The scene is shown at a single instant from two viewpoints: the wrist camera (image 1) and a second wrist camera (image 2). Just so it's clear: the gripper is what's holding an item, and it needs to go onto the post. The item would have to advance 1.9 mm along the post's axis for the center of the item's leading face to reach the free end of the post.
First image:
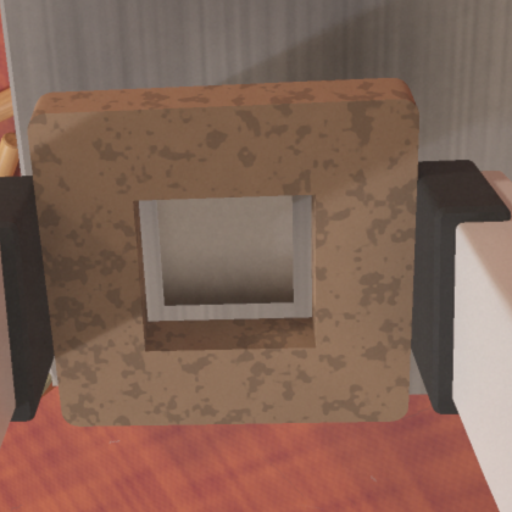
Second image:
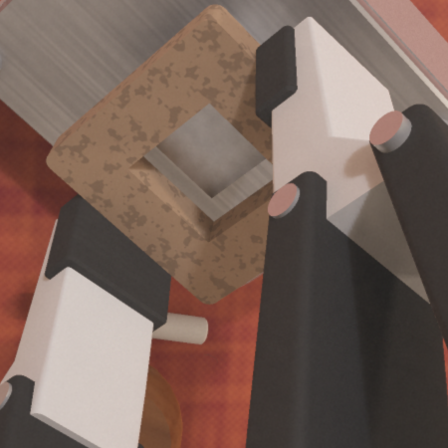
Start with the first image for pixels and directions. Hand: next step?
It's lined up and straight, so guide it straight on.
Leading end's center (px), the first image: (226, 248)
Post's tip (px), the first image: (226, 248)
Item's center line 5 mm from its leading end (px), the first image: (226, 270)
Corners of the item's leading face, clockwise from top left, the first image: (33, 92), (410, 75), (400, 388), (69, 394)
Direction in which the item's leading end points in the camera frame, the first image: [0.07, -0.43, 0.90]
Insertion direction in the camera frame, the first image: [0.07, -0.43, 0.90]
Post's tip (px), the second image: (212, 146)
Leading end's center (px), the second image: (214, 156)
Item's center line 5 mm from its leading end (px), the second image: (210, 172)
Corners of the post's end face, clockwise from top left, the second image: (149, 140), (212, 89), (275, 151), (211, 198)
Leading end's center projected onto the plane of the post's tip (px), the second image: (216, 150)
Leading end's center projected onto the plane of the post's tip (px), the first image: (226, 239)
